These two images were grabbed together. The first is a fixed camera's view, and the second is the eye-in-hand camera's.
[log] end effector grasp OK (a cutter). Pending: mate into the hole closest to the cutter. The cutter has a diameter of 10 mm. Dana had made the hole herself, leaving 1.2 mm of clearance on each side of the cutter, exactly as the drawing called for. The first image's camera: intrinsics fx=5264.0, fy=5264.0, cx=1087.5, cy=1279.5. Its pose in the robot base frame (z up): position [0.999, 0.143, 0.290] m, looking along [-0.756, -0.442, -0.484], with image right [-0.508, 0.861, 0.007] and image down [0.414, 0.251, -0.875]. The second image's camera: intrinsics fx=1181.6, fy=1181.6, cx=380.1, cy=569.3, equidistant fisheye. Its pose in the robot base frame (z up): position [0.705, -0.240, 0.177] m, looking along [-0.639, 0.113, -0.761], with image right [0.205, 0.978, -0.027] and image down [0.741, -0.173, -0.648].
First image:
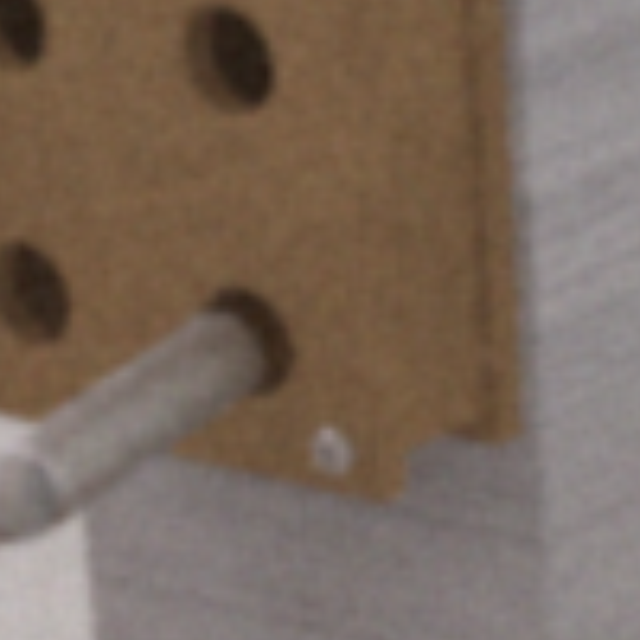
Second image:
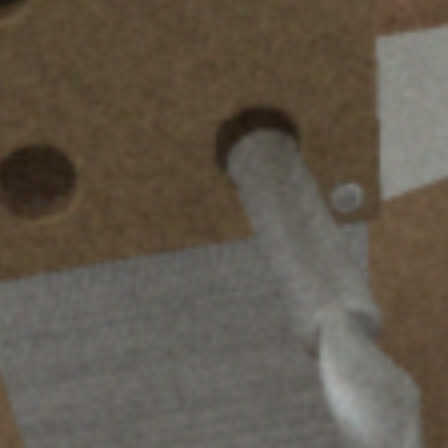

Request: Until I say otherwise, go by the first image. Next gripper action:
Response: Tilt the cutter's tail end 7° toward the top of the picture and 4° further from the camera, pivoting on its leading end. Then guide it straight in.
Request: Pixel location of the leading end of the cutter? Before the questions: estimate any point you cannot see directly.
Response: [229, 350]
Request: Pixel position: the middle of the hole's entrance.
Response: [246, 346]
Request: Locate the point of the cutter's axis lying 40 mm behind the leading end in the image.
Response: [29, 488]
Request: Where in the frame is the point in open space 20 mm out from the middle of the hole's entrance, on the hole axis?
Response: [132, 396]
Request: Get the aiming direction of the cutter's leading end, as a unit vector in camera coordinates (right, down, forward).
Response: [0.41, -0.50, 0.76]
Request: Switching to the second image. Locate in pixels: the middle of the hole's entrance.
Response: [258, 147]
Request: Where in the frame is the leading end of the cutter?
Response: [261, 155]
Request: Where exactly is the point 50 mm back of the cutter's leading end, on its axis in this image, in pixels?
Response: [369, 389]
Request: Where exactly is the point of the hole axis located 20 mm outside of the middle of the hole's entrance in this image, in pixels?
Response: [278, 219]
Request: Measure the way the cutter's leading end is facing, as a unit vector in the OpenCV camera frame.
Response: [-0.31, -0.76, 0.56]
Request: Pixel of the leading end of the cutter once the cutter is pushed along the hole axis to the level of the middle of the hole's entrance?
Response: [258, 146]
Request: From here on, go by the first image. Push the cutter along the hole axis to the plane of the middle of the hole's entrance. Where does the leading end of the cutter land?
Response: [245, 343]
